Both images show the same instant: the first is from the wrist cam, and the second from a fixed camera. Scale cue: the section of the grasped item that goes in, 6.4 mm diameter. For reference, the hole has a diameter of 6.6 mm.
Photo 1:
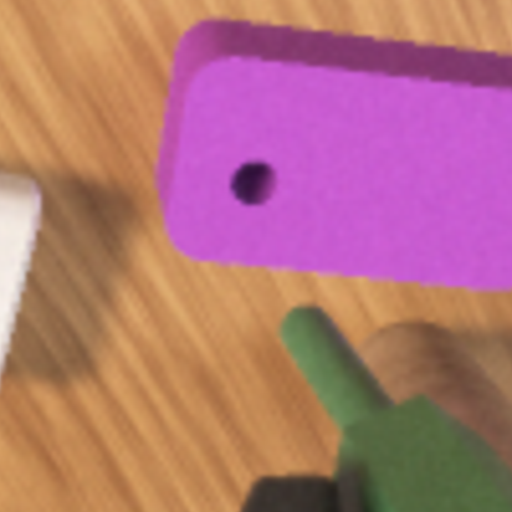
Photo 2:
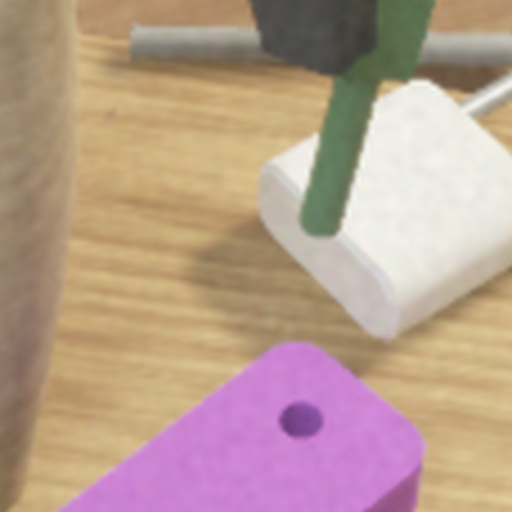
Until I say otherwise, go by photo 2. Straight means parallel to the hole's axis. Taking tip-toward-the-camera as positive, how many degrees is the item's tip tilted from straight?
-7 degrees

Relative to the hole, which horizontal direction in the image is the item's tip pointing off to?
Left
